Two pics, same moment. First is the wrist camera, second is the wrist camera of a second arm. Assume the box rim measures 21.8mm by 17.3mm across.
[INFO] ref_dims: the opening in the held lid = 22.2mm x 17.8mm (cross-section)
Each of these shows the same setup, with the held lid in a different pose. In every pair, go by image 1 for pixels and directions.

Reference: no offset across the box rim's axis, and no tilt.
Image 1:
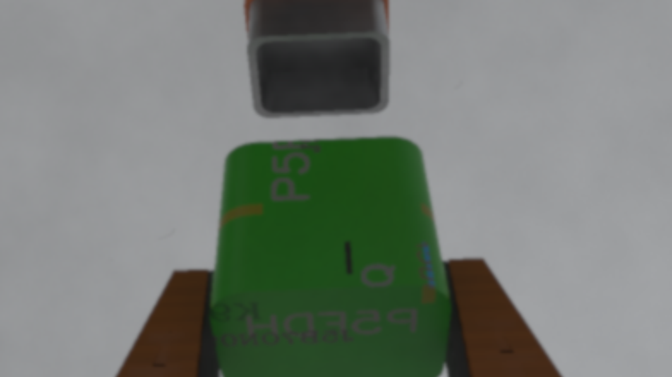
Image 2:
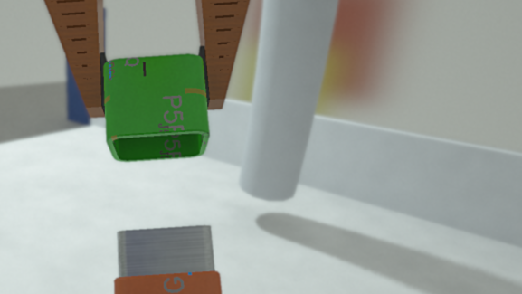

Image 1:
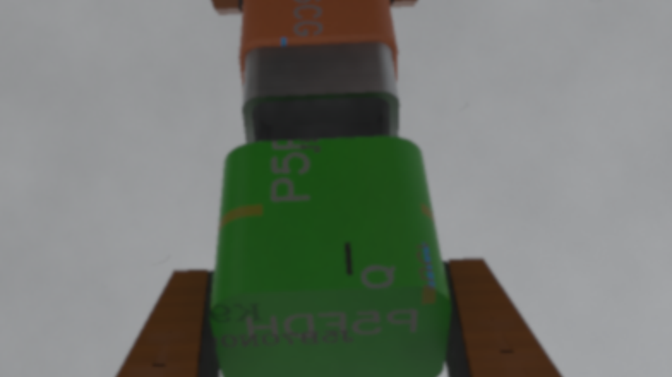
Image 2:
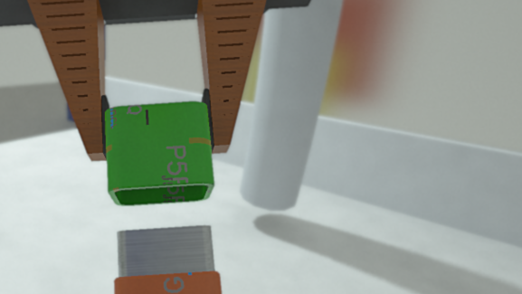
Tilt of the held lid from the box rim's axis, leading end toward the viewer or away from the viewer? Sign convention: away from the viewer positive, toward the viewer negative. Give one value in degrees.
-0.2
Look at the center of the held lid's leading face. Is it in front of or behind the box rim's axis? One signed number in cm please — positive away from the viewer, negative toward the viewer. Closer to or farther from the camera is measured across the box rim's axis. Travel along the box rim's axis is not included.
0.0

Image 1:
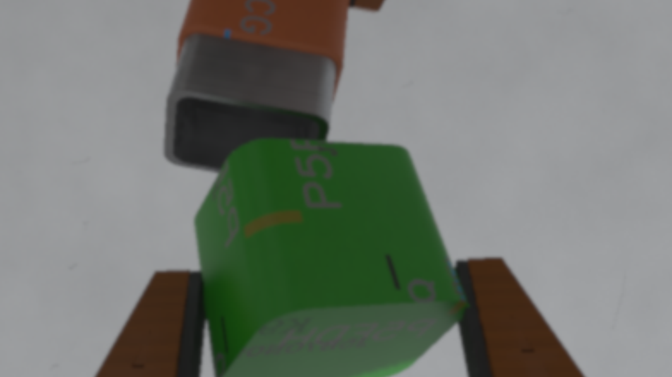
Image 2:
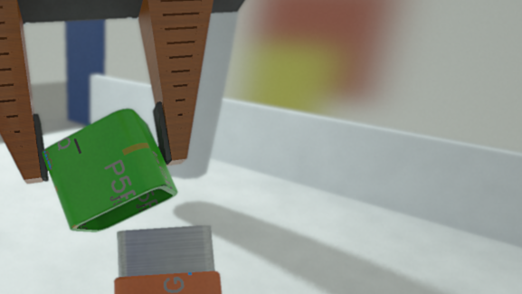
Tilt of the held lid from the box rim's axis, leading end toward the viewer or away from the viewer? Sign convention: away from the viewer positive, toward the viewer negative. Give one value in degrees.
-0.4

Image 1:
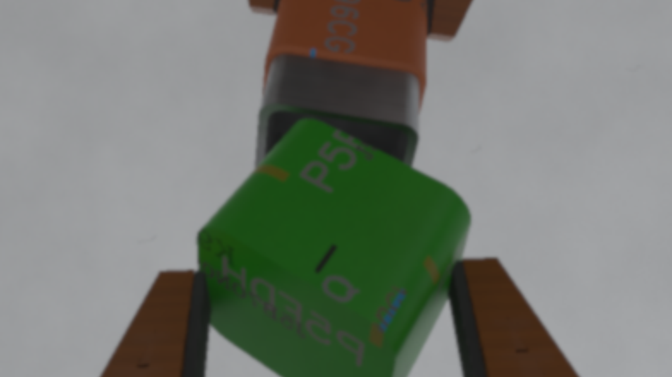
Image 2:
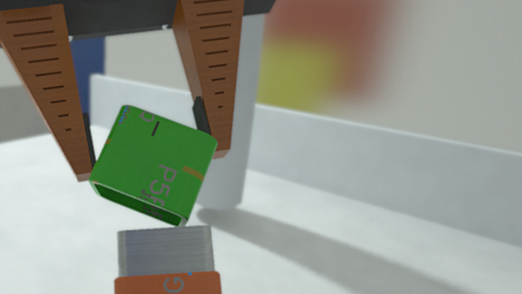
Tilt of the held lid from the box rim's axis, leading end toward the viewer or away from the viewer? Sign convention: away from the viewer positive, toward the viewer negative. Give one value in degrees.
1.1
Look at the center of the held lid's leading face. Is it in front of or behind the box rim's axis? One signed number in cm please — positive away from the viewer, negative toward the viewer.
0.0

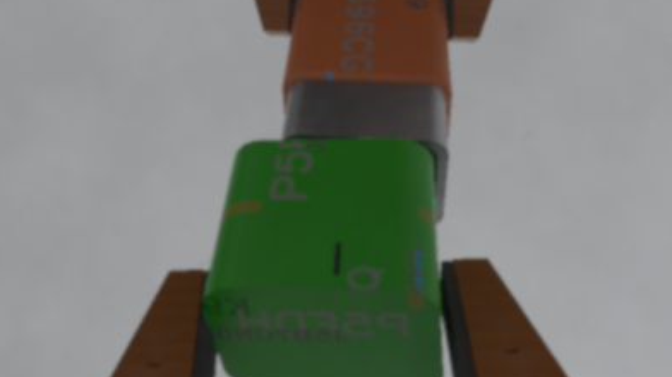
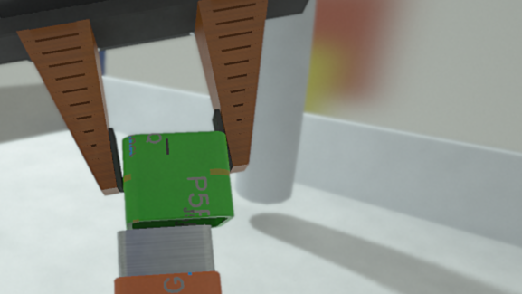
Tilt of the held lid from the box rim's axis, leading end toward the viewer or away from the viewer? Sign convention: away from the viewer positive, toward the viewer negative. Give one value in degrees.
0.1
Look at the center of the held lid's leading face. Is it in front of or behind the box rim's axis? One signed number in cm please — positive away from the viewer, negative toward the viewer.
0.0
